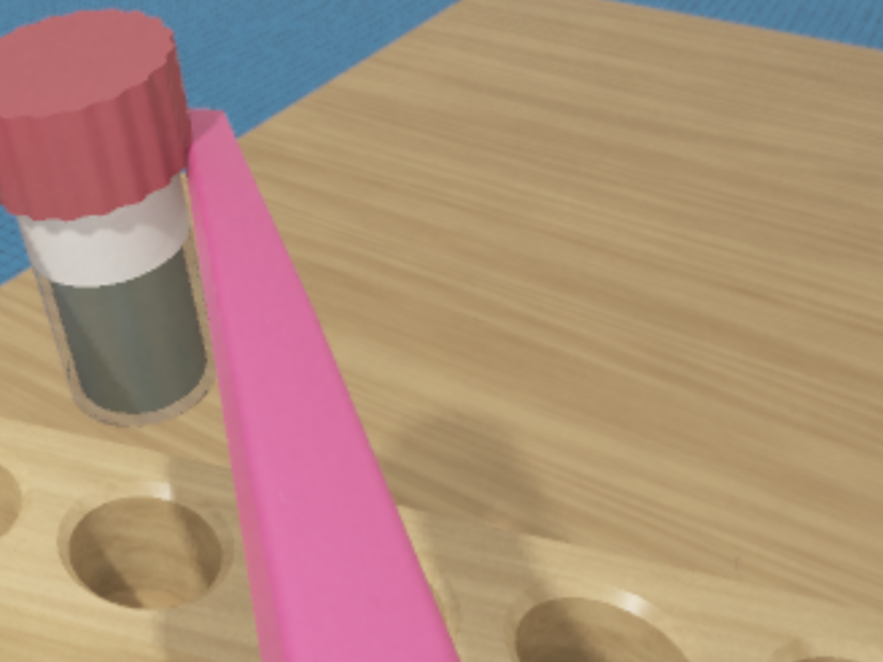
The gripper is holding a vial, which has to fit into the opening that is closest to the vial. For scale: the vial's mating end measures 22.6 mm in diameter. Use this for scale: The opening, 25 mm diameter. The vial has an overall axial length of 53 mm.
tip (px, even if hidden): [144, 375]
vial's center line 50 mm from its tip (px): [69, 83]
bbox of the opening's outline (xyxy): [68, 488, 222, 600]
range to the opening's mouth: 19.7 cm
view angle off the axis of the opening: 46.4°
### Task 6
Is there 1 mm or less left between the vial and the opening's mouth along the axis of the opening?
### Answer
no
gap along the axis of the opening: 33.4 mm
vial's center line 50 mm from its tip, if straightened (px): [157, 59]
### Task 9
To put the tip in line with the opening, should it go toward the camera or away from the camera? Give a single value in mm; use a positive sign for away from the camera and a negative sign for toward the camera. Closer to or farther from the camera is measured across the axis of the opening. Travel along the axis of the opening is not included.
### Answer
1.5
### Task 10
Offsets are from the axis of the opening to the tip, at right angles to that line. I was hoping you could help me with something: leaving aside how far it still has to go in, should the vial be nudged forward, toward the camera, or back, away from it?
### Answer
back
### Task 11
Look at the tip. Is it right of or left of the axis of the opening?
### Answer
left
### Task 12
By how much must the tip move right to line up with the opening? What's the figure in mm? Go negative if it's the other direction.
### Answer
1.2
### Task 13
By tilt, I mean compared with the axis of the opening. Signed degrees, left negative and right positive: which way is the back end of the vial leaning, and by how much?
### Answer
-12.7°
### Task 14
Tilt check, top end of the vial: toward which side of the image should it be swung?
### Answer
Right
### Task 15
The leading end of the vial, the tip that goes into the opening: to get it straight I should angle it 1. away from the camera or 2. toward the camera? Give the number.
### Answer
2
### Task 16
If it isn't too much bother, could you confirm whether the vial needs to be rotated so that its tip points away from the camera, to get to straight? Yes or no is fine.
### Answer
No
